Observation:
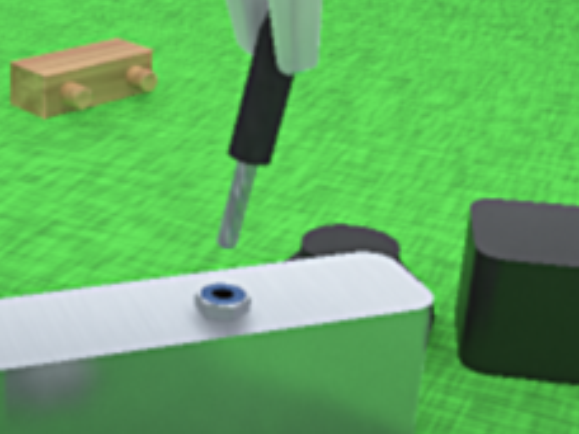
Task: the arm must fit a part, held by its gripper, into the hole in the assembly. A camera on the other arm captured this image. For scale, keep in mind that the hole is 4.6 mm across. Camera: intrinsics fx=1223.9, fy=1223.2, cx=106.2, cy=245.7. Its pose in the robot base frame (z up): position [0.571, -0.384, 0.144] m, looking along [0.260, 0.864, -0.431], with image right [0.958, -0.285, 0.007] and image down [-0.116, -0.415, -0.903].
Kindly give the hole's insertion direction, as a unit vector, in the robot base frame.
[0.00, 0.00, -1.00]
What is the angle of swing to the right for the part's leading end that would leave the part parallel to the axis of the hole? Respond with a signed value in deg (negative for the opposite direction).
11
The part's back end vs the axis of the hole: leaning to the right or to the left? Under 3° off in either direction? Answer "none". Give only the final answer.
right
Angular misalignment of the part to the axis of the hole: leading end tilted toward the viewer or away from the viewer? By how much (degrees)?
toward, 3°
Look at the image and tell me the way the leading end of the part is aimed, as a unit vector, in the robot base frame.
[-0.19, 0.02, -0.98]
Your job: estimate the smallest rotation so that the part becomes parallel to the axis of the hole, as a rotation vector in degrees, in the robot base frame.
[-1, -11, 0]
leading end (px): (225, 245)
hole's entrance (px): (223, 294)
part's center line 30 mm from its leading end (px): (265, 95)
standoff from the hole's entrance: 9.5 mm
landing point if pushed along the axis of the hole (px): (223, 290)
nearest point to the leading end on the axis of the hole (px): (225, 249)
